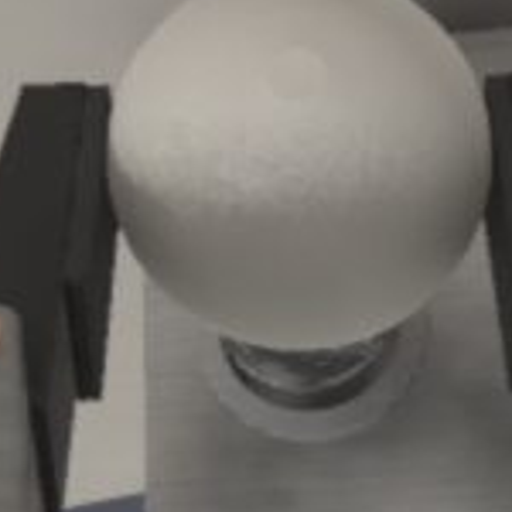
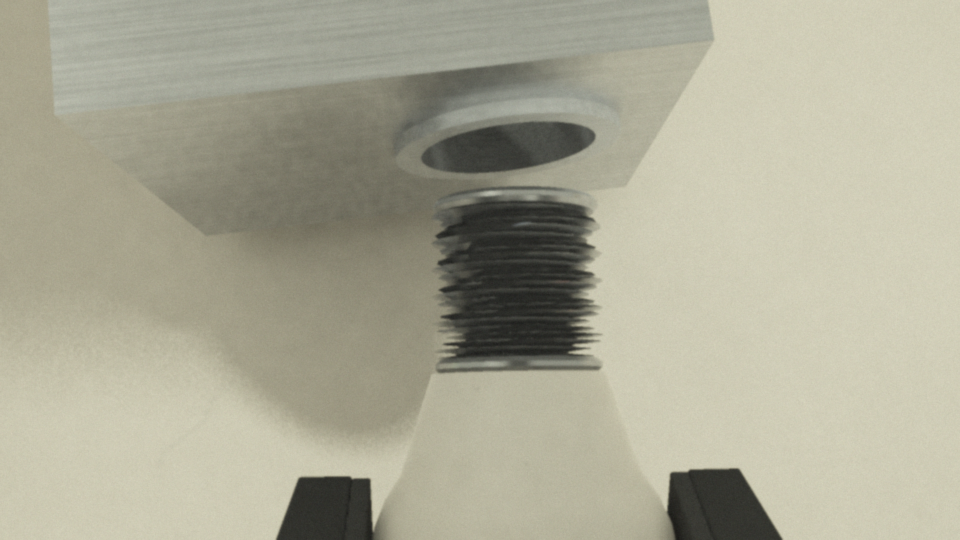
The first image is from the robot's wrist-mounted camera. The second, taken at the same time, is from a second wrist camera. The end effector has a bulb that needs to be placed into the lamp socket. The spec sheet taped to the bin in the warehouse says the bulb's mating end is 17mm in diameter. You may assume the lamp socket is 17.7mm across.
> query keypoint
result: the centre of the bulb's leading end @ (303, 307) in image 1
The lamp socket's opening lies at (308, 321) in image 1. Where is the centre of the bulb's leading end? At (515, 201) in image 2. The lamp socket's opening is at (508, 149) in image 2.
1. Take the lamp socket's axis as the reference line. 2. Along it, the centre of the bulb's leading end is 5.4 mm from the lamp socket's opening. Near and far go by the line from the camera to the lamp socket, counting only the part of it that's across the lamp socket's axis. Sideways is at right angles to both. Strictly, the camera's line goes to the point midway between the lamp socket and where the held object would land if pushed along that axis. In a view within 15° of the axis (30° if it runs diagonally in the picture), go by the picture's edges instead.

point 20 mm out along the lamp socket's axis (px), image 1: (284, 258)
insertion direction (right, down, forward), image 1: [0.12, 0.36, 0.92]
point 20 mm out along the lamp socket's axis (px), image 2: (534, 346)
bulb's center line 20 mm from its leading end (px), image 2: (519, 404)
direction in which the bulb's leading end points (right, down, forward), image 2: [-0.02, -0.99, 0.12]
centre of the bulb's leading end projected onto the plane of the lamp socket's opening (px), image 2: (508, 148)
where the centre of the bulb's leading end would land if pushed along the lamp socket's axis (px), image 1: (309, 323)

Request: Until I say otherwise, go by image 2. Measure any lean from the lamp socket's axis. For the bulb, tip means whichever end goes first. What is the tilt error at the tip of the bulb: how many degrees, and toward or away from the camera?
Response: 2° toward the camera

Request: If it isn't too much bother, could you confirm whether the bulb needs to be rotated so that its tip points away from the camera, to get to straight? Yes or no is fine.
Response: Yes

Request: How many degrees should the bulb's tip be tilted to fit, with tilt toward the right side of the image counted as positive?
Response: -6°

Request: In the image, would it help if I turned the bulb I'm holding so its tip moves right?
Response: No
